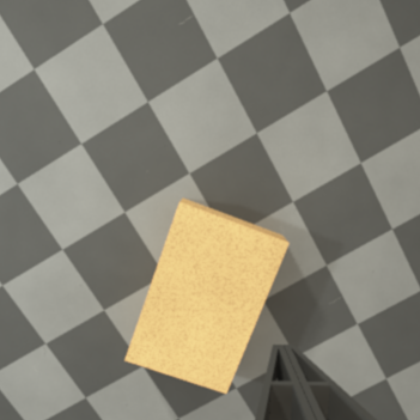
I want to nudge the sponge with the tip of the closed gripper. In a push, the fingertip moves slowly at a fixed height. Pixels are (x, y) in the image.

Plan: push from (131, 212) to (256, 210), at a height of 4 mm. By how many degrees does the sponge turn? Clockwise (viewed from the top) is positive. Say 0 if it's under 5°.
38
